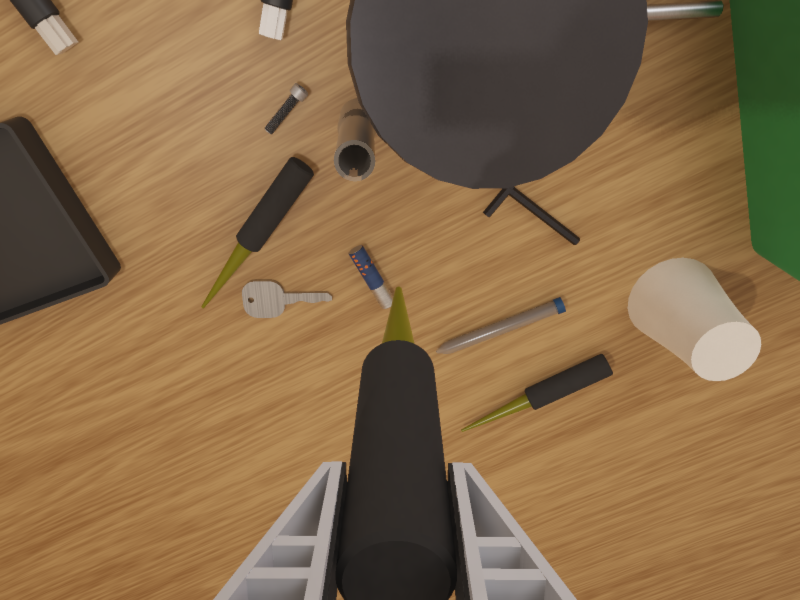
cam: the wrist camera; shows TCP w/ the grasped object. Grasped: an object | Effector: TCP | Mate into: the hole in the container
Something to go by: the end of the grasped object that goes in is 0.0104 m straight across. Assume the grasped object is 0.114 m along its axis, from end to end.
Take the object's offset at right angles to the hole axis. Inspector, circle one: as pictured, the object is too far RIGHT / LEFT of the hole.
Right
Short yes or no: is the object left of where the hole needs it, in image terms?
No
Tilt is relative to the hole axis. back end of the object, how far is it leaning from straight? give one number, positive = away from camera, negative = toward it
-6°
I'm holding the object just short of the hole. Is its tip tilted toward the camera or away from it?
Away from the camera.
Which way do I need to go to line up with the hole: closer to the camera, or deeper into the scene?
Closer to the camera.
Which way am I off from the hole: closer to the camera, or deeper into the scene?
Deeper into the scene.
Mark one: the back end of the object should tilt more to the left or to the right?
right
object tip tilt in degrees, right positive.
3
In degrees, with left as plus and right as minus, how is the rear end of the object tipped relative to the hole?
+3°
